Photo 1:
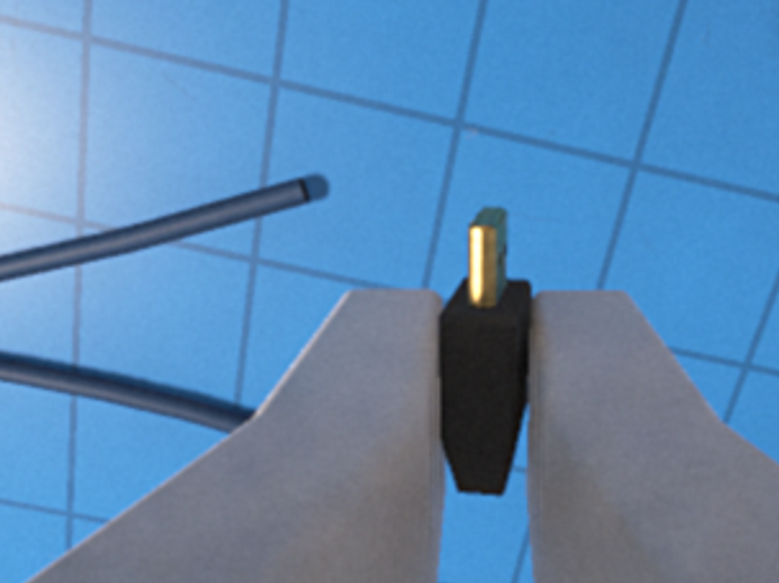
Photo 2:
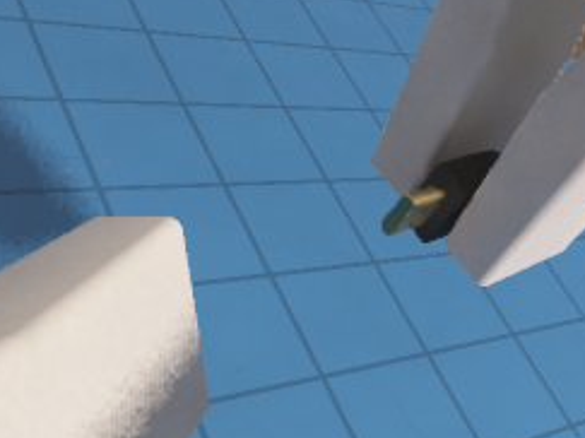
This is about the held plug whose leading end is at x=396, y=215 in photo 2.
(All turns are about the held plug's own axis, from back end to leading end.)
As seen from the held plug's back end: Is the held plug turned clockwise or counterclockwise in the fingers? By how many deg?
Counterclockwise, 9°

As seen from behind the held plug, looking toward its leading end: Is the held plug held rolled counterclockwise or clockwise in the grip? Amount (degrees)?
Counterclockwise, 9°

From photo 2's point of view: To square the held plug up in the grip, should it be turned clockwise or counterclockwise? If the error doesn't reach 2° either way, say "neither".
Counterclockwise
